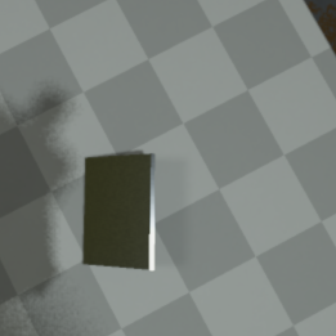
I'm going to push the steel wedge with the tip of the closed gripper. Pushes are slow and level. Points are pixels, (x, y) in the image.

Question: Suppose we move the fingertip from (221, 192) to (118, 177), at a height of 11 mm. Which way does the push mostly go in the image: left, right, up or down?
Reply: left

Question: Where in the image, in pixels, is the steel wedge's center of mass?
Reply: (125, 211)

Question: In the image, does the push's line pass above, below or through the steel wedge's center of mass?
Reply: Above it

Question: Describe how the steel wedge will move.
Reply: It slides, and turns counterclockwise by about 40° (seen from above).
